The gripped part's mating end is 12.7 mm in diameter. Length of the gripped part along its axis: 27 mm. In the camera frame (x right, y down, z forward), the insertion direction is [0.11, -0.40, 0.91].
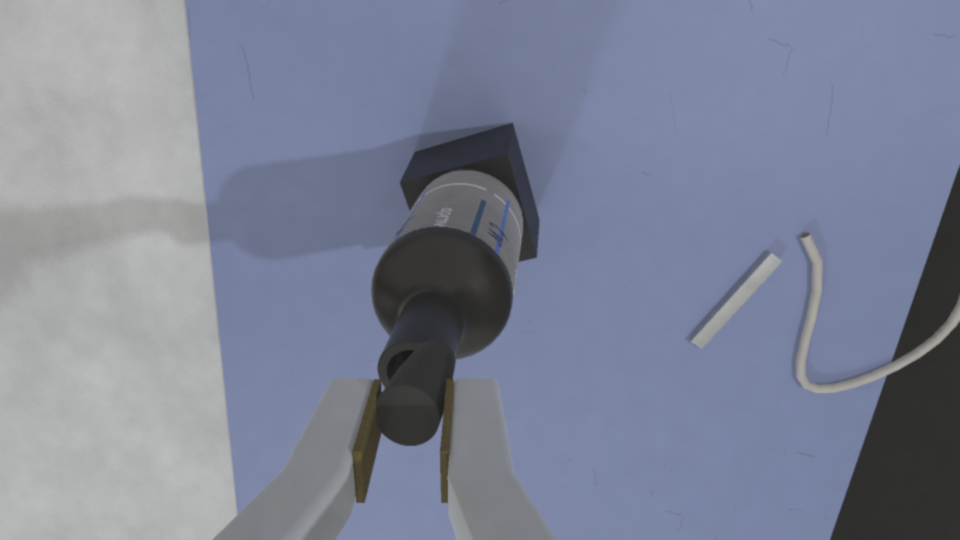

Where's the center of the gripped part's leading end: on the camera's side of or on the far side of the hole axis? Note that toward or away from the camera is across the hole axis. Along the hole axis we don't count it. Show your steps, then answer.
Tip at [434, 359], hole at [413, 373]
Gap along the axis ≈ 4.9 mm
Pushed straight in, it lands at [438, 349]
Its miss has a component of 31.1 px towards the camera
Scale that way ≈ 3.39 px/mm
Offset = 31.1 / 3.39 = 9.2 mm
Answer: camera's side
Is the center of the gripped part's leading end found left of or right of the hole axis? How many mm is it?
right, 4.0 mm
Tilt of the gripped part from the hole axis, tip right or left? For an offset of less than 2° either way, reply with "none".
right
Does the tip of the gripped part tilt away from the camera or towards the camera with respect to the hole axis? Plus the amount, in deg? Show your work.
Tip at [434, 359]
20 mm back along its center line: [415, 399]
If it were straight, that would be at [418, 409]
The difference has a component of 8.5 px towards the camera
At about 3.88 px/mm, that's 8.5 / 3.88 = 2.2 mm
Its rear end leans asin(2.2 / 20) = 6° that way, so its tip points away from the camera
Answer: away, 6°
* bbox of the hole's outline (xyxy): [386, 350, 439, 395]
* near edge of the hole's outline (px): [420, 351]
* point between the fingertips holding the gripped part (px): [414, 401]
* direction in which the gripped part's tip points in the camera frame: [0.14, -0.28, 0.95]
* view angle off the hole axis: 35°
